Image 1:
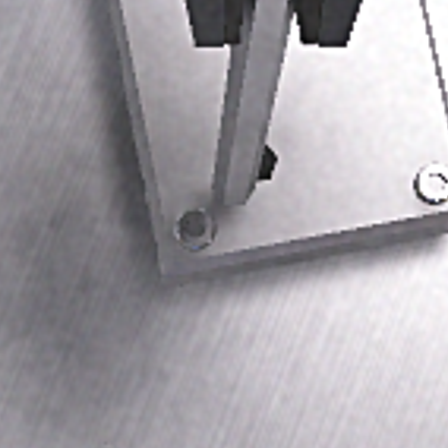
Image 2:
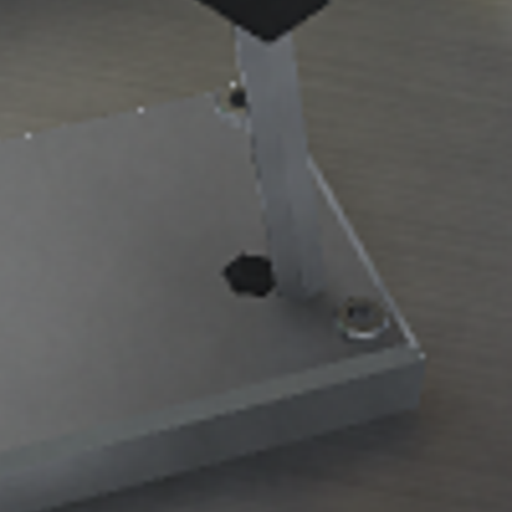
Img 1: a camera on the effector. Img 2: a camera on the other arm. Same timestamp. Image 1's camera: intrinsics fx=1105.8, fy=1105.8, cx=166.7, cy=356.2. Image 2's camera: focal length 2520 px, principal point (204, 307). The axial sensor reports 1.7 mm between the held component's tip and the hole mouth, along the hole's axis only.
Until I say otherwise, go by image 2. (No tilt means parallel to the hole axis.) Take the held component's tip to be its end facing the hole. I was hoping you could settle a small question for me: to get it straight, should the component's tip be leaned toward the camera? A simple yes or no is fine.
Yes

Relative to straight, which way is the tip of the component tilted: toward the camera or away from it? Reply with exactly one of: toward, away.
away

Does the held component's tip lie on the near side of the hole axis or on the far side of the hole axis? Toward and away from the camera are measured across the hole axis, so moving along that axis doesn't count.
near side

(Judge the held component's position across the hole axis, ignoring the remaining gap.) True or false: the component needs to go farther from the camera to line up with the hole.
True

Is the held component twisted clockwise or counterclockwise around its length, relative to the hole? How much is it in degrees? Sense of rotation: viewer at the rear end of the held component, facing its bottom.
clockwise, 11°

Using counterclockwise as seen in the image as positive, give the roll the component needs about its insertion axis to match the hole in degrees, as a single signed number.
11

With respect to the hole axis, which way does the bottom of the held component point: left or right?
right

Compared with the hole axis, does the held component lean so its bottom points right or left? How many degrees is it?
right, 10°
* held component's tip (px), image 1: (233, 189)
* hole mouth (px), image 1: (255, 161)
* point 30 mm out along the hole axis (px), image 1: (277, 85)
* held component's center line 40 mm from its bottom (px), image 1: (262, 26)
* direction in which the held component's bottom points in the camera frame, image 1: [-0.02, 0.29, 0.96]
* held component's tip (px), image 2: (300, 282)
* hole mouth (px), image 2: (252, 275)
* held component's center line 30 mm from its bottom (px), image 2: (269, 83)
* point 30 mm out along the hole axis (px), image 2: (269, 72)
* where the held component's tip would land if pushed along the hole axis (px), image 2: (299, 293)
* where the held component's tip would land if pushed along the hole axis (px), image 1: (232, 192)

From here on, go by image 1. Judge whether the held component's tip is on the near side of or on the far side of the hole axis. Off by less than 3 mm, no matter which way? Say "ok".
near side

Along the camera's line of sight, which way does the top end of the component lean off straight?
Away from the camera
